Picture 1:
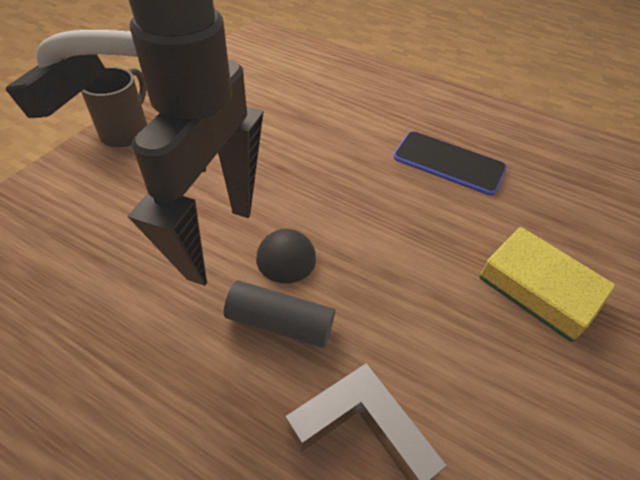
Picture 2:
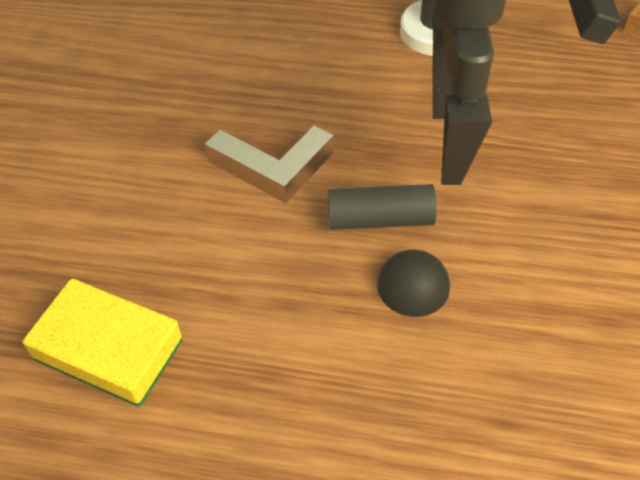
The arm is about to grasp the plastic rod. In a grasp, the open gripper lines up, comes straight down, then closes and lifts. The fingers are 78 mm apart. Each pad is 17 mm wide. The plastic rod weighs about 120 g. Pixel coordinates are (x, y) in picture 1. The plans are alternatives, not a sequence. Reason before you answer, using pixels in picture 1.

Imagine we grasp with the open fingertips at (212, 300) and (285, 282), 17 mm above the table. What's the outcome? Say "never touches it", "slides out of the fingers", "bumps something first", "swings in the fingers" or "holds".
Way in: clear.
The fingers overlap it by 24 mm from their tips.
They meet a corner or a slope.
That's too steep for friction to hold.
Answer: slides out of the fingers

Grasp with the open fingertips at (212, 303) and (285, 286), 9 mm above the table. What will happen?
Way in: clear.
The fingers overlap it by 32 mm from their tips.
They meet a corner or a slope.
That's too steep for friction to hold.
Answer: It slips out as the fingers close.

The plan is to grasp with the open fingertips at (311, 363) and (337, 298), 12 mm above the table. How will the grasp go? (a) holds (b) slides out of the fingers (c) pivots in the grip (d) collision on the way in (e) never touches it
Way in: clear.
The fingers overlap it by 29 mm from their tips.
Width at the pads: 41 mm
Once gripped, the pads press on it head-on.
Weight: about 120 g
Center of mass: (280, 313), 48 mm horizontally from the middle of where it's gripped
The pads can hold that.
Answer: a

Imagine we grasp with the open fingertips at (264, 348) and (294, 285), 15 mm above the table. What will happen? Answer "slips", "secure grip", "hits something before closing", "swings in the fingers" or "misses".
Way in: clear.
The fingers overlap it by 26 mm from their tips.
Width at the pads: 40 mm
Once gripped, the pads press on it head-on.
Weight: about 120 g
Center of mass: (280, 313), 0 mm horizontally from the middle of where it's gripped
The pads can hold that.
Answer: secure grip

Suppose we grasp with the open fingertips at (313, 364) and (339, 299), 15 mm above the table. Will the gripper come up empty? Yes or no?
Way in: clear.
The fingers overlap it by 26 mm from their tips.
Width at the pads: 40 mm
Once gripped, the pads press on it head-on.
Weight: about 120 g
Center of mass: (280, 313), 49 mm horizontally from the middle of where it's gripped
The pads can hold that.
Answer: No

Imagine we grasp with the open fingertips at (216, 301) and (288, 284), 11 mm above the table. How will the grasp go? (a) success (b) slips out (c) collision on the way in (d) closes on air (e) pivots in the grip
Way in: clear.
The fingers overlap it by 30 mm from their tips.
They meet a corner or a slope.
That's too steep for friction to hold.
Answer: b
